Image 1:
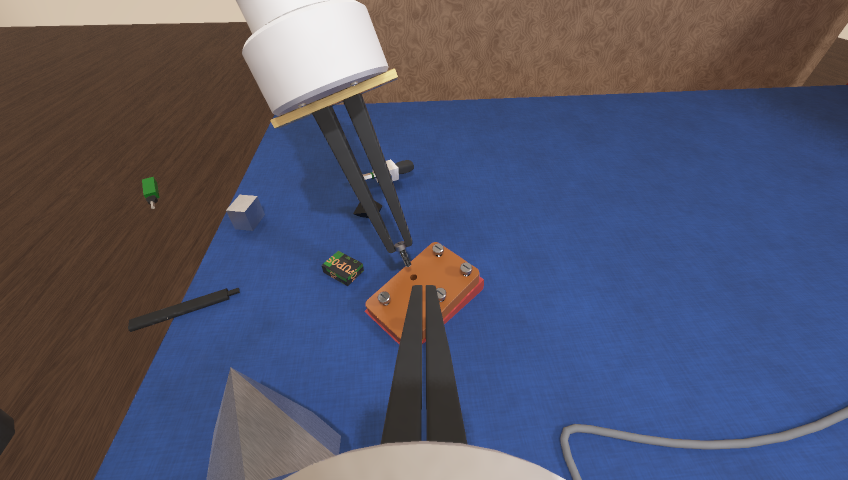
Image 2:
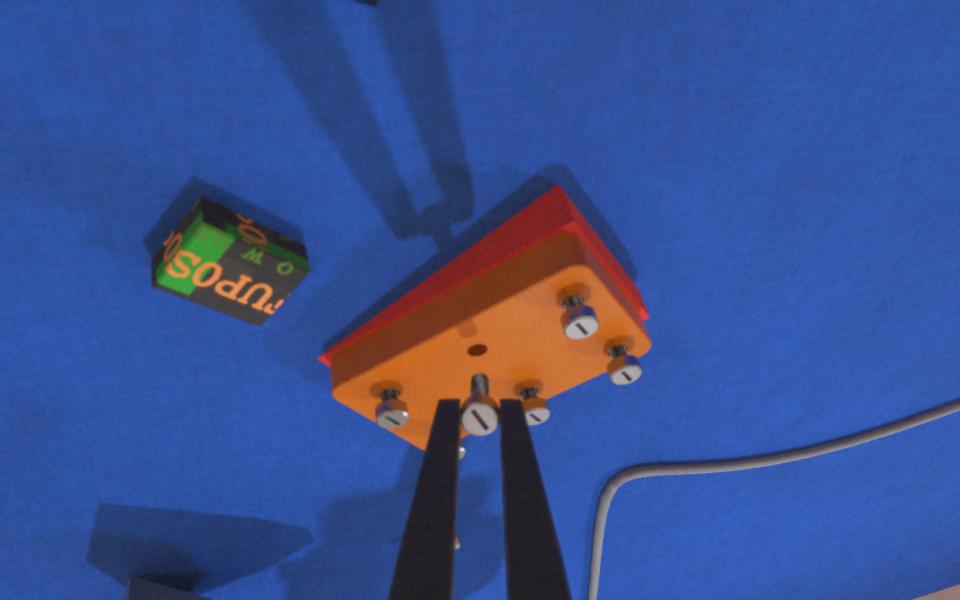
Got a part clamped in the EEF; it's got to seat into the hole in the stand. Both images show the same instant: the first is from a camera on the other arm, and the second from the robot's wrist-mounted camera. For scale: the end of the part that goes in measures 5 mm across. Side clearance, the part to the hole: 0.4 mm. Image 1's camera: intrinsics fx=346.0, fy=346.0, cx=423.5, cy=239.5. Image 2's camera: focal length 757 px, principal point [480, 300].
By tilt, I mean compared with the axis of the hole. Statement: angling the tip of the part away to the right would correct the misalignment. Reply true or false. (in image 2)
false

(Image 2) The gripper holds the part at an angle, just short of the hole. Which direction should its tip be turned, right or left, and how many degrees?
Left, 5 degrees

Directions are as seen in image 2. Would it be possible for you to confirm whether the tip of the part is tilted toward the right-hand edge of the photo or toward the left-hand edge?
It is tilted toward the right-hand edge.

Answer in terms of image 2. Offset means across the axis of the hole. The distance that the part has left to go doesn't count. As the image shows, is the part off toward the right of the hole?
No

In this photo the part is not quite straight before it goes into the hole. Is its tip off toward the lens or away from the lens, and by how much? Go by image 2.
Away from the lens, 30°

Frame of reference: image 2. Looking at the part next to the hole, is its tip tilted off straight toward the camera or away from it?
Its tip is tilted off away from the camera.

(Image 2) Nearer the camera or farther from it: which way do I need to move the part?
Farther from it.

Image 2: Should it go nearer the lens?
No
